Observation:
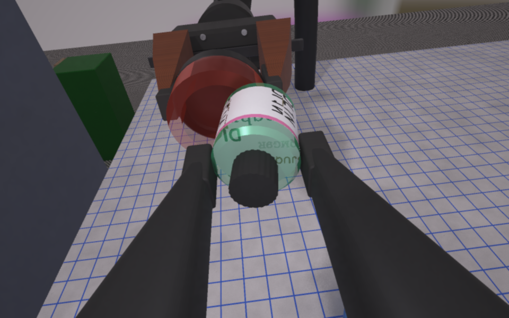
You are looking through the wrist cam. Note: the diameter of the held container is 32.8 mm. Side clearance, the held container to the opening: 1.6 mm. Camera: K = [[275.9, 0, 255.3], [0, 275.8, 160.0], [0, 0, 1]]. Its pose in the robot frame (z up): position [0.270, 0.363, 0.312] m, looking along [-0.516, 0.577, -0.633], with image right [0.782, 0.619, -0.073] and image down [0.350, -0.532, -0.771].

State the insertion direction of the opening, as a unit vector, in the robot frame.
[-0.67, 0.74, 0.01]

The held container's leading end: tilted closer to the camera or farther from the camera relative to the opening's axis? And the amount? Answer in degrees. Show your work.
Leading end at (259, 114)
30 mm back along its center line: (256, 155)
If it were straight, that would be at (265, 155)
The difference has a component of 0.5 px farther from the camera
At about 2.07 px/mm, that's 0.5 / 2.07 = 0.2 mm
Its tail end leans asin(0.2 / 30) = 0° that way
Answer: 0°

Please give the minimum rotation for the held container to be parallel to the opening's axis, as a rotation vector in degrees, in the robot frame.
[0, 0, 7]

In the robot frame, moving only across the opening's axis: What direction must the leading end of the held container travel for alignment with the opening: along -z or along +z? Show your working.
Move right ≈ -18.7 mm, along [0.74, 0.67, -0.07]
Move farther from the camera ≈ 4.6 mm, along [-0.06, -0.04, -1.00]
z: -18.7 × -0.07 + 4.6 × -1.0 = -3.3 mm
Answer: -z

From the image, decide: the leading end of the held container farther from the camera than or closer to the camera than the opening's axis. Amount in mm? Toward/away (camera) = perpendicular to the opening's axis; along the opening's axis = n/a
4.6 mm closer

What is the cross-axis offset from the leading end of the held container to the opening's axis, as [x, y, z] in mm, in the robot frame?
[-14.1, -12.8, -3.2]

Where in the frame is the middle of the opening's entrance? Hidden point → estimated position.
(219, 120)

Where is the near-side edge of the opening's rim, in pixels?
(216, 85)

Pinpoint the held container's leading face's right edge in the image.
(290, 115)

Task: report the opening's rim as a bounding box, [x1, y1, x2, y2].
[181, 85, 257, 150]

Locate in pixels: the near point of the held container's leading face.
(259, 85)

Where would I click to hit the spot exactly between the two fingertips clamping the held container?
(256, 153)

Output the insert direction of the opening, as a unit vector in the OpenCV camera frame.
[-0.07, -0.64, 0.77]

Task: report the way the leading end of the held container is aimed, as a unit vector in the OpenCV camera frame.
[0.05, -0.65, 0.76]

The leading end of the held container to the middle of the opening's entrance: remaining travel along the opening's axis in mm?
3.4 mm

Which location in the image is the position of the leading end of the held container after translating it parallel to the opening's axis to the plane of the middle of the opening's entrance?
(258, 110)

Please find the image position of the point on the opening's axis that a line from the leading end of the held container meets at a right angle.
(219, 124)
